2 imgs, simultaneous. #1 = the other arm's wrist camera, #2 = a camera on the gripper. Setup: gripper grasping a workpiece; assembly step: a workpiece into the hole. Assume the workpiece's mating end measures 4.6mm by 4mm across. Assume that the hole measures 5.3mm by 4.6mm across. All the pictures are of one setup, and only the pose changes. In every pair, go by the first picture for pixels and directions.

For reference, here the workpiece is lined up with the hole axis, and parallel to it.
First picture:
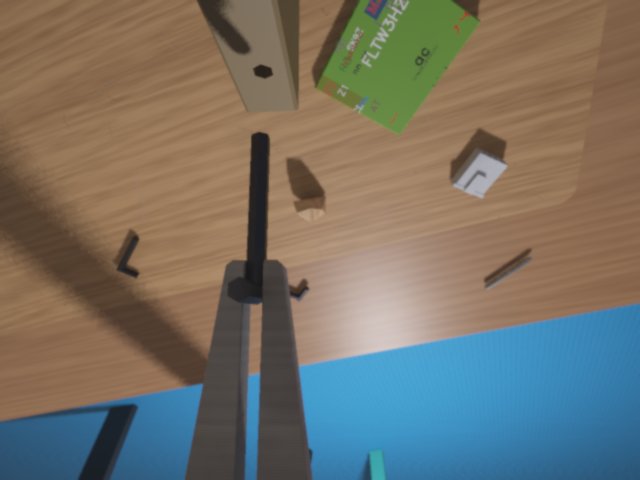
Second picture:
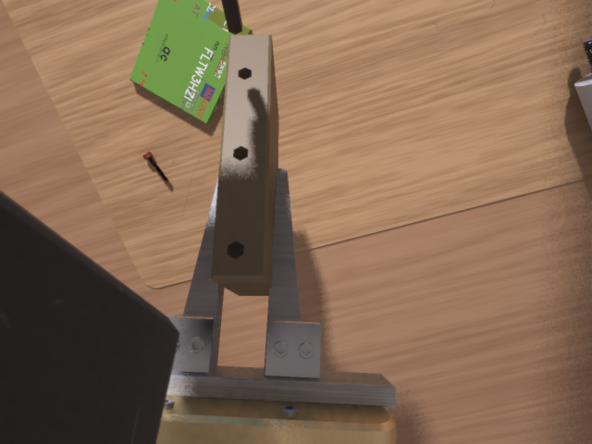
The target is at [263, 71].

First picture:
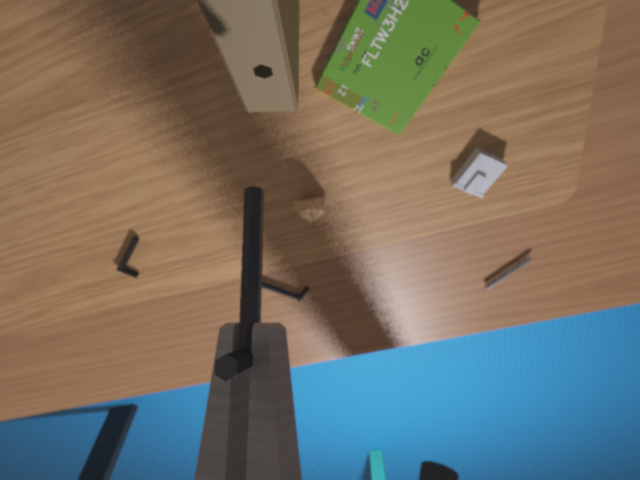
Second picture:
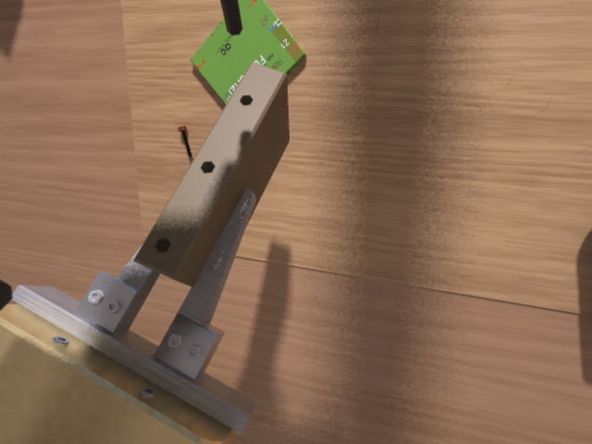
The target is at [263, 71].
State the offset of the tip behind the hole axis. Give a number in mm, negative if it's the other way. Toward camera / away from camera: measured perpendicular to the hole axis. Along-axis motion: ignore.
+0.6
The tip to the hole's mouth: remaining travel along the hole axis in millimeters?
30.0 mm

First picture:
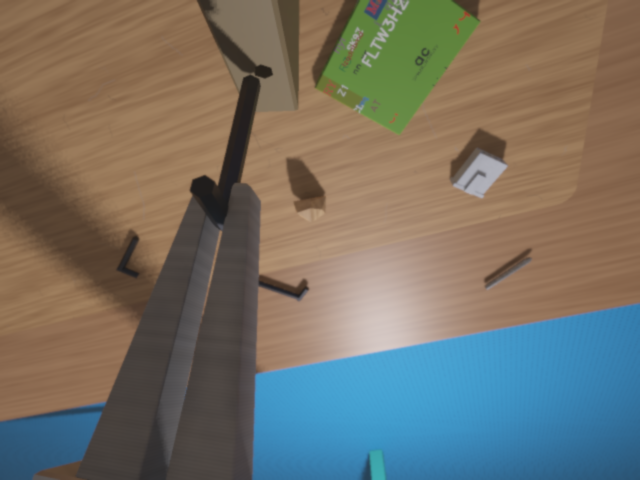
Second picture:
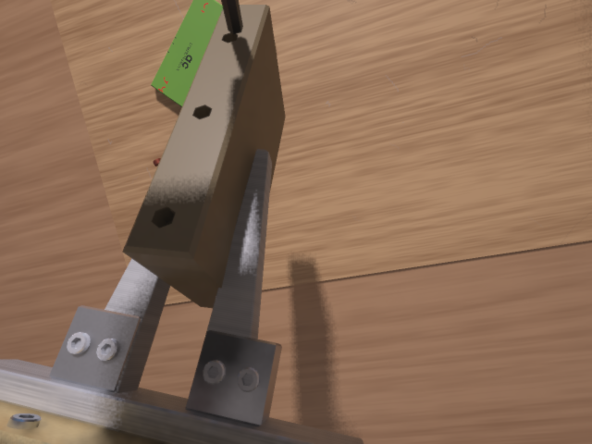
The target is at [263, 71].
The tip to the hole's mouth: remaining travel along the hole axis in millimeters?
2.6 mm

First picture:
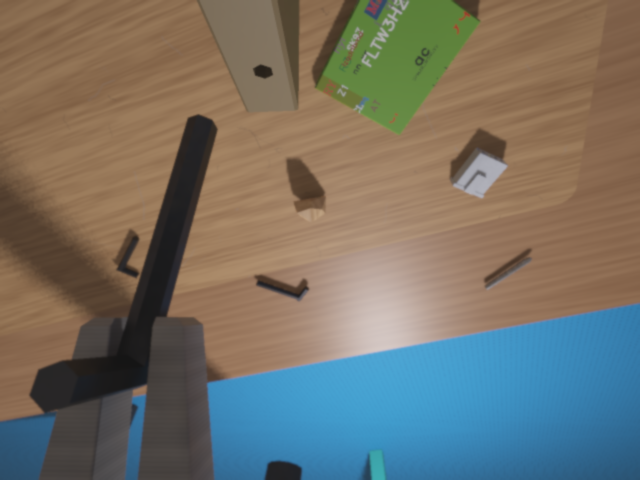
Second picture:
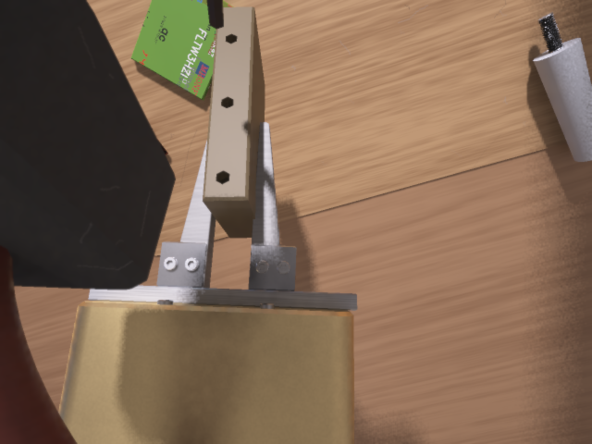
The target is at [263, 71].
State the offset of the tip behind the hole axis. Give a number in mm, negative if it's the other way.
-24.4
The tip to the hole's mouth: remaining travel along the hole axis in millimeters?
29.0 mm
